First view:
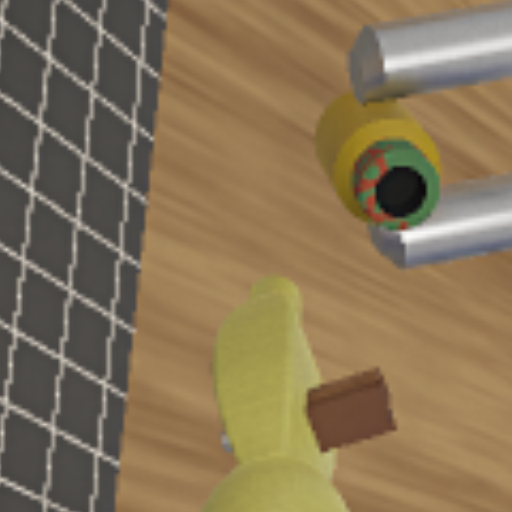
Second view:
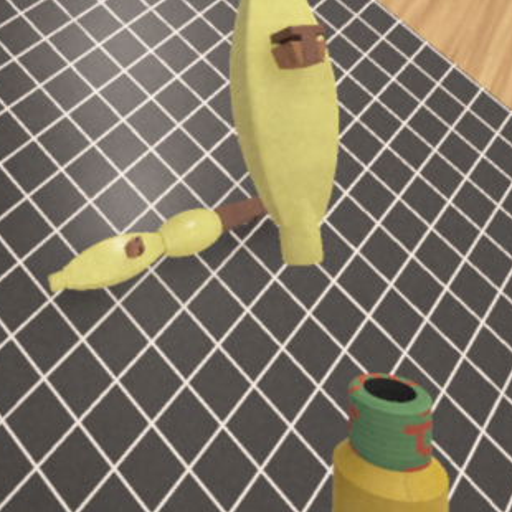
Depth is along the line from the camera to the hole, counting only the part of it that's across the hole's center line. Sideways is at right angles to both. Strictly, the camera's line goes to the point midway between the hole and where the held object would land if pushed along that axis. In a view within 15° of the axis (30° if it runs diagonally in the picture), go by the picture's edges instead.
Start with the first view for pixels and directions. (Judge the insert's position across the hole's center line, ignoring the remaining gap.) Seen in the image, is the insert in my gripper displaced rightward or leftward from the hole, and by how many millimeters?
Leftward, 15.7 mm
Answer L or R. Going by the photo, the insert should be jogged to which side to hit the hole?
R
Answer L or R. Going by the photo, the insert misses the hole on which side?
L
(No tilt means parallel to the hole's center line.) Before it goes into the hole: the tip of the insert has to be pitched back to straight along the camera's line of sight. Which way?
Away from the lens
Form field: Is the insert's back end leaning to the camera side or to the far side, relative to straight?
The back end leans 4° to the far side.
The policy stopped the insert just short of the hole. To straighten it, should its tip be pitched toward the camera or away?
Its tip should be pitched away from the camera.
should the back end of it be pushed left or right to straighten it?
right
